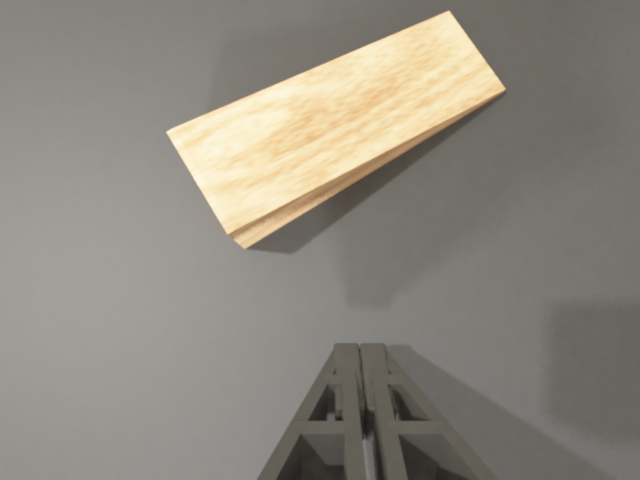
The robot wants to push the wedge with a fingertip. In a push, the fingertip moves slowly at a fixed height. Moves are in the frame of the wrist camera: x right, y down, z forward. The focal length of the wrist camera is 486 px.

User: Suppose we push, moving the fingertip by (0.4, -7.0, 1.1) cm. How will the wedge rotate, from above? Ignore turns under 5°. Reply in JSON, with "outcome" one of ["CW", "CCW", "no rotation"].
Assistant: {"outcome": "CCW"}

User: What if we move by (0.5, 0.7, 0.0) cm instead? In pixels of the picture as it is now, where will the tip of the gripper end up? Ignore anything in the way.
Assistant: (374, 382)

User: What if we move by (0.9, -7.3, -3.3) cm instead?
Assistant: (411, 52)
